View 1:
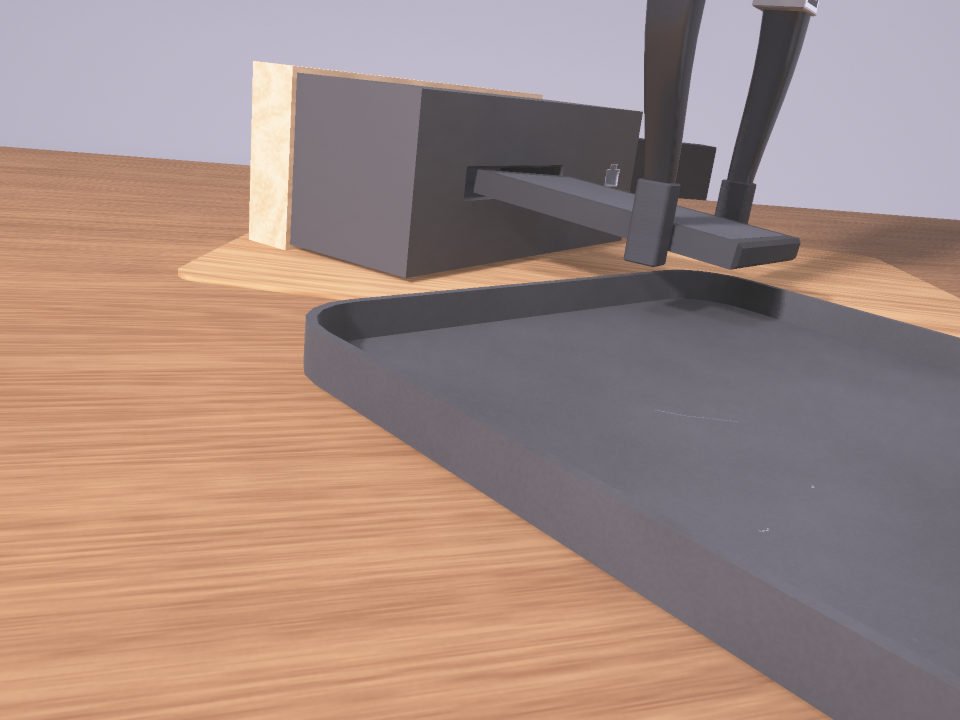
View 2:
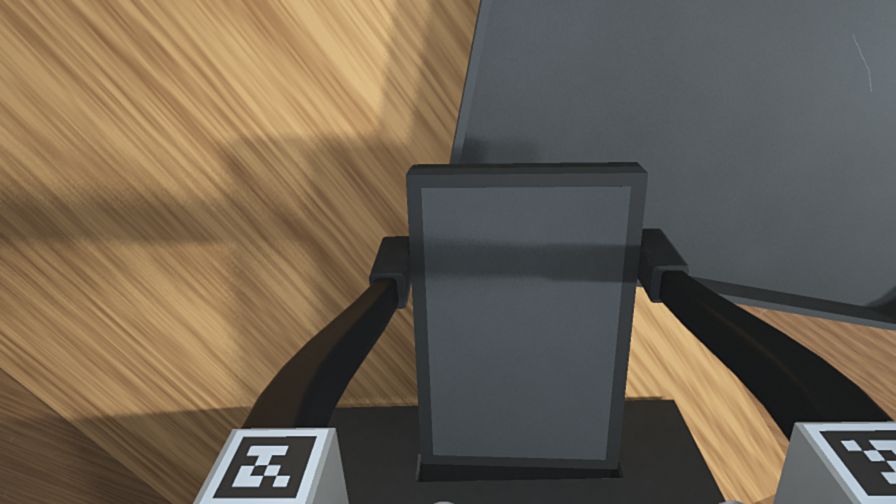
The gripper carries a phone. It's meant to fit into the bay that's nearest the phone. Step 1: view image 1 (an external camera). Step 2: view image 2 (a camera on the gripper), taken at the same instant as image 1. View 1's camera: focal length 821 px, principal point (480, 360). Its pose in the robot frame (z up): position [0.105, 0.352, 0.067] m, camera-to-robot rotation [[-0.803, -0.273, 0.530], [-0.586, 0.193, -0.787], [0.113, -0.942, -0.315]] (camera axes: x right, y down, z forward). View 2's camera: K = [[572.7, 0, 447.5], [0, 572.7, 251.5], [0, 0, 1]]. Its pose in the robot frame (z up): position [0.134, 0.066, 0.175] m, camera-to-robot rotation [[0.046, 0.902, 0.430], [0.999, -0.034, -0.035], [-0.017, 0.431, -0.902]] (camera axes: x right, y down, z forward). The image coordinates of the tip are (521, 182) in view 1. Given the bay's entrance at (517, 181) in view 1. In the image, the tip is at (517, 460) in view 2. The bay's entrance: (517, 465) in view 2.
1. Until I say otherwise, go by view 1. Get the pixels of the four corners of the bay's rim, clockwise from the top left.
(468, 168), (562, 167), (558, 192), (465, 198)
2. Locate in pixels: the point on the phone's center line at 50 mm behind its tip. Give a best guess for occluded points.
(636, 215)
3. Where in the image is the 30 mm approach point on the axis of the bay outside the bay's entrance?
(584, 194)
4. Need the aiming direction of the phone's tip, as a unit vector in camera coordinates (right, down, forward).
[-0.78, -0.34, 0.52]
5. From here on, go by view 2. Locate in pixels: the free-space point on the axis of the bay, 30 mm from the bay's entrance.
(518, 394)
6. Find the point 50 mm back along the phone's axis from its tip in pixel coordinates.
(520, 328)
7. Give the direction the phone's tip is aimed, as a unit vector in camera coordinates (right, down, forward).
[0.03, 0.93, 0.37]
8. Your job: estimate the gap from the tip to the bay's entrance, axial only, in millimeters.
2 mm
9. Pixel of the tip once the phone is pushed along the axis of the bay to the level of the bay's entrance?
(517, 465)
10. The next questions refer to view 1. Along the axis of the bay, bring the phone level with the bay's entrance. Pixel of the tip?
(517, 182)
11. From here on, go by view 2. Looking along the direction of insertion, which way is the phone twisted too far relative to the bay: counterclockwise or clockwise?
clockwise
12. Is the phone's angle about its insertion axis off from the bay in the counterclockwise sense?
No.
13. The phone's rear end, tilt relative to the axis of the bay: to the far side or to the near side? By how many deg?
far side, 4 deg
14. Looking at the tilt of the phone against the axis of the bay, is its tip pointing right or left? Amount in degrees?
left, 1 deg
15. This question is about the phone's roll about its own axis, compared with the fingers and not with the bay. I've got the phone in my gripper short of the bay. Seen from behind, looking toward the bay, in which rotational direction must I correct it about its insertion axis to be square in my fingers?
Counter-clockwise
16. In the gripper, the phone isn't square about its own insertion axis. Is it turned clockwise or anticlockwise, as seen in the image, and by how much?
clockwise, 2°
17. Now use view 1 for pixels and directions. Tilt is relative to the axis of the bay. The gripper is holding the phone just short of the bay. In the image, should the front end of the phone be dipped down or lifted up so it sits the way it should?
down
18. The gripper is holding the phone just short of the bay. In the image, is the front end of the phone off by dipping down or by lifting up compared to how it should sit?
up
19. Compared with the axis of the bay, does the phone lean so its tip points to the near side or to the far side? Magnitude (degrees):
far side, 1 deg
